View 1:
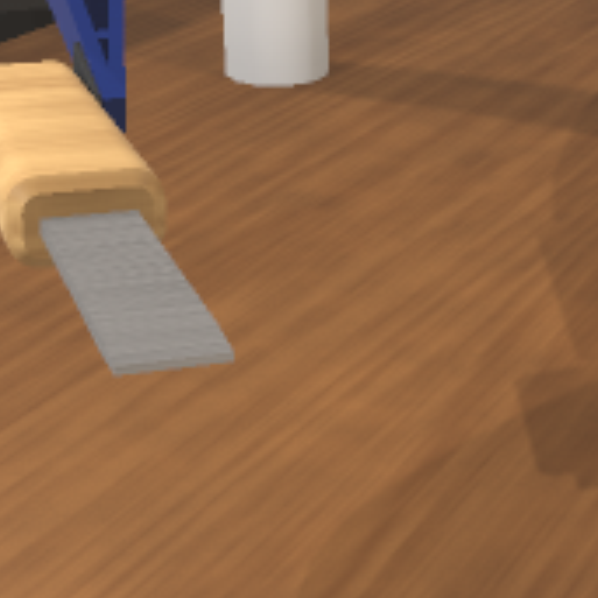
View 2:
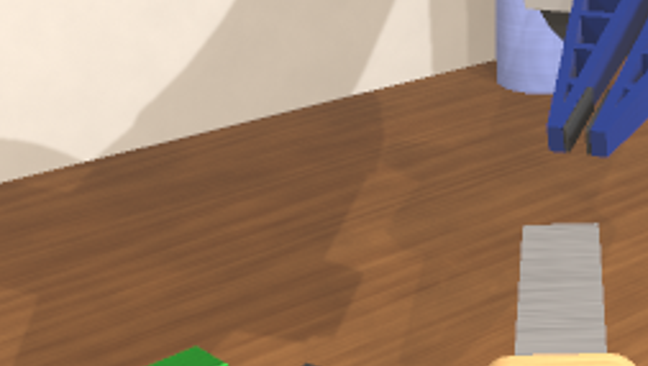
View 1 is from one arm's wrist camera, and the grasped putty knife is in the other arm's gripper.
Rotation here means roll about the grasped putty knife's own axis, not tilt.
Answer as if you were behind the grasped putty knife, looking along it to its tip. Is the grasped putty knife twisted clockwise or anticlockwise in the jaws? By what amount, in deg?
Anticlockwise, 1.9°

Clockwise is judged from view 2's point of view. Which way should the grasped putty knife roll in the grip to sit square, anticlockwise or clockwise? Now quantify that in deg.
Clockwise, 1.9°
